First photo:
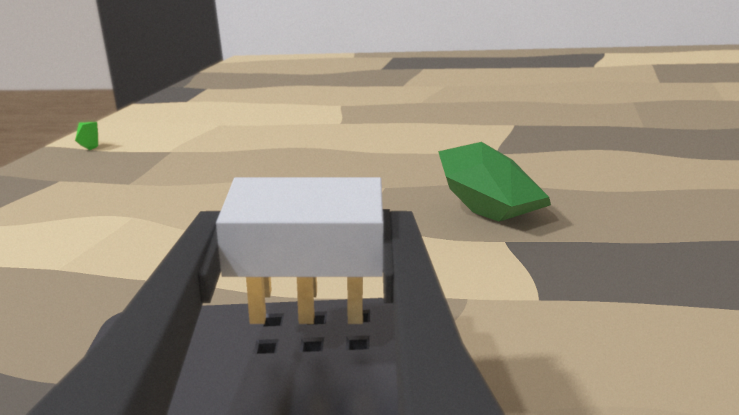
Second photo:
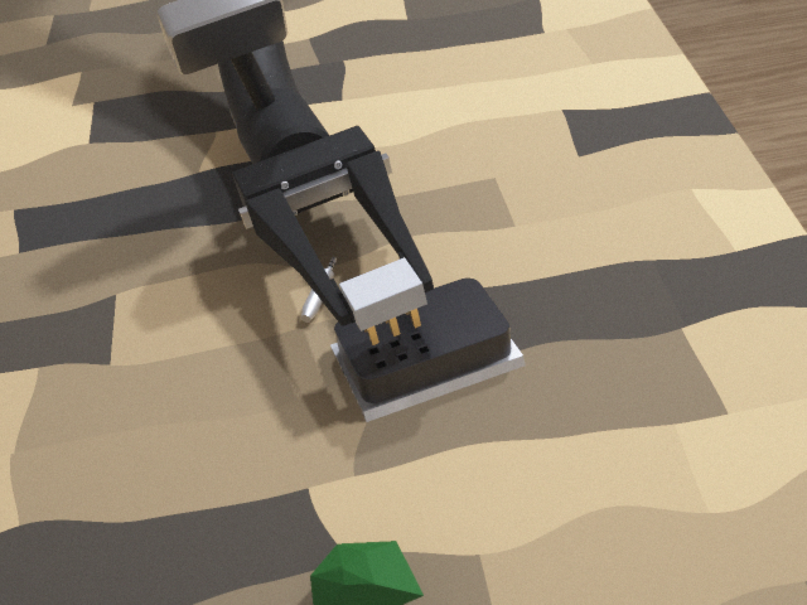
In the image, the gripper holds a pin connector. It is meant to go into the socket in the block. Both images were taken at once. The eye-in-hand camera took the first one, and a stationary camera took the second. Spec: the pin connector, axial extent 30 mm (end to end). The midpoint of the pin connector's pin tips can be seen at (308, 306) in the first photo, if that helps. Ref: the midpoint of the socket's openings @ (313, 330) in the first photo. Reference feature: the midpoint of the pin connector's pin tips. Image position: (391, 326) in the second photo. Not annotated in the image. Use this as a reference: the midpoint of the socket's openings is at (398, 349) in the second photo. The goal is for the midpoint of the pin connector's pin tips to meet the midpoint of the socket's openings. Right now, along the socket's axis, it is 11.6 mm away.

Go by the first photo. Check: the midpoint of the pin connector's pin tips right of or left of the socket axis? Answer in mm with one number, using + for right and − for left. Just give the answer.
-1

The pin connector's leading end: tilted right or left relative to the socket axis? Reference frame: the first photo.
left

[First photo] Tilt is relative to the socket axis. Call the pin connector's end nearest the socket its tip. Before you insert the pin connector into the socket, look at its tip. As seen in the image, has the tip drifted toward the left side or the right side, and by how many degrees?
The left side, 4 degrees

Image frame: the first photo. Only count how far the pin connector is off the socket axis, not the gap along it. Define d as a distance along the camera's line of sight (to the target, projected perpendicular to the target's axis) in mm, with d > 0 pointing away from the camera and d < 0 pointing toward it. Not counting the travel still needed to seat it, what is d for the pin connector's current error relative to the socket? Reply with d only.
-6
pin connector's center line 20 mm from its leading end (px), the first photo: (305, 236)
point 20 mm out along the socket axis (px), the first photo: (306, 266)
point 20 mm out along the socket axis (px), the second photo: (393, 320)
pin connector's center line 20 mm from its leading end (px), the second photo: (384, 298)
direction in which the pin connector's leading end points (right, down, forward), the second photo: [0.19, 0.75, 0.64]
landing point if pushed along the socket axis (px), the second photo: (394, 343)
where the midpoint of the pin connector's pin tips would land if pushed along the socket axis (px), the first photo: (312, 343)

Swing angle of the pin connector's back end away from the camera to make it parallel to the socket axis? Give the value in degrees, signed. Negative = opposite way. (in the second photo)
1
